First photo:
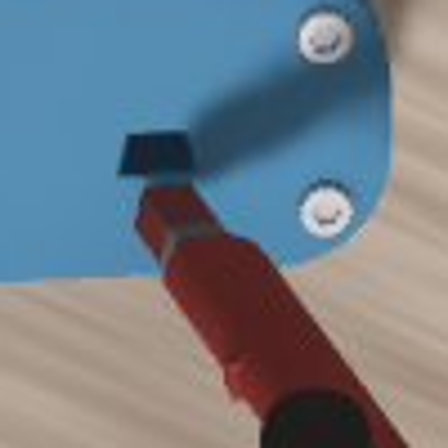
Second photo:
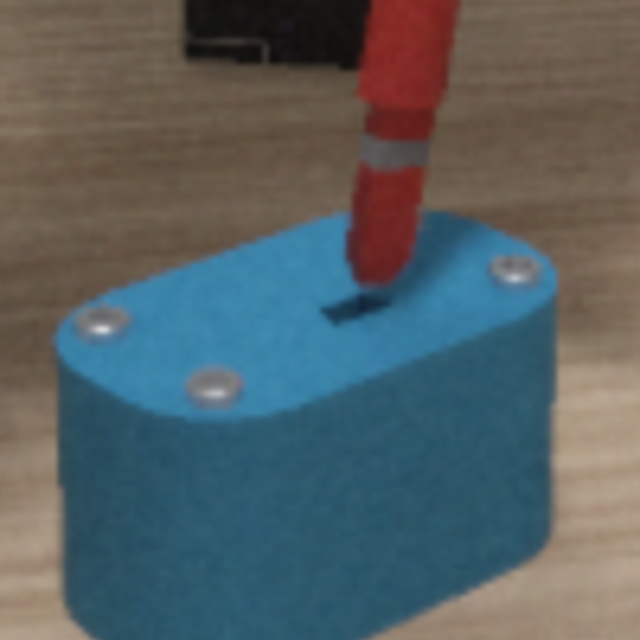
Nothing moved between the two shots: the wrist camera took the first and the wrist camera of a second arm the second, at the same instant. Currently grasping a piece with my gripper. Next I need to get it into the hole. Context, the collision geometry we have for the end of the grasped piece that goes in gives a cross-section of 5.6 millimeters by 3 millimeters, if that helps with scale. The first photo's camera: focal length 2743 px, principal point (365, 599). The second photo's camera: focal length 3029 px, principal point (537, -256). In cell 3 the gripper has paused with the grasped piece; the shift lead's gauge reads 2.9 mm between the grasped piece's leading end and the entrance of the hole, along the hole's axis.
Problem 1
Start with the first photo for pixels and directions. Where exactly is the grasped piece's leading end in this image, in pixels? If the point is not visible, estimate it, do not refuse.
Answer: (159, 194)

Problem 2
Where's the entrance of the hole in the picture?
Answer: (156, 154)

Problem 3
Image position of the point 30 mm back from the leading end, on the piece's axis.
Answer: (273, 351)

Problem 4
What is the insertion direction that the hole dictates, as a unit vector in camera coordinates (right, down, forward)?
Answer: [-0.11, -0.53, 0.84]

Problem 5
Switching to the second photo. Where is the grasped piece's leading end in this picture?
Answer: (369, 282)

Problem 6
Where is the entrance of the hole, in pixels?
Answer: (352, 306)

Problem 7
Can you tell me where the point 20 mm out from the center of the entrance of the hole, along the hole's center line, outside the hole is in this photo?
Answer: (352, 77)

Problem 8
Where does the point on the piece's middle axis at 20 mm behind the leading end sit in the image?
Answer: (409, 42)

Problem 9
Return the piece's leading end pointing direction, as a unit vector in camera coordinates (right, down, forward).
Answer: [-0.17, 0.98, 0.09]

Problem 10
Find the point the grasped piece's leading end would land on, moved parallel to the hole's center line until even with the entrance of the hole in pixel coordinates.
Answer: (369, 315)

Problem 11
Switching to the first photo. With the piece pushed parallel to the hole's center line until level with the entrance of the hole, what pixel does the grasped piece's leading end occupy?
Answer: (157, 179)

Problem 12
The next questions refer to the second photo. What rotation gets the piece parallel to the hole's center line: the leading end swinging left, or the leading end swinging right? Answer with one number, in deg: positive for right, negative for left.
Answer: 9.2

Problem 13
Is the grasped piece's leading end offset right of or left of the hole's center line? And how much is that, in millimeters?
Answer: Right, 1.4 mm

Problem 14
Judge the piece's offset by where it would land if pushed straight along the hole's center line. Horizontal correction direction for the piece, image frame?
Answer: left

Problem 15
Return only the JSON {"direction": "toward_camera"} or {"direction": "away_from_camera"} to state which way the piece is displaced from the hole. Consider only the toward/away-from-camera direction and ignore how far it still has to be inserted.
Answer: {"direction": "toward_camera"}

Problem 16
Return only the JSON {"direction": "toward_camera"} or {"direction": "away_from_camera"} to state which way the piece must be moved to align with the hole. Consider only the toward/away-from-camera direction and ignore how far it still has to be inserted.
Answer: {"direction": "away_from_camera"}

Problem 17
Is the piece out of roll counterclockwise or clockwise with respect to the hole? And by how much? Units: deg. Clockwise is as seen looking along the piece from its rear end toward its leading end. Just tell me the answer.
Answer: 0.0°

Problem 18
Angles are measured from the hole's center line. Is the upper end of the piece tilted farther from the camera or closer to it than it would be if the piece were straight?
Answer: farther

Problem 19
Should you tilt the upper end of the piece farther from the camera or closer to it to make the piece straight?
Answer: closer
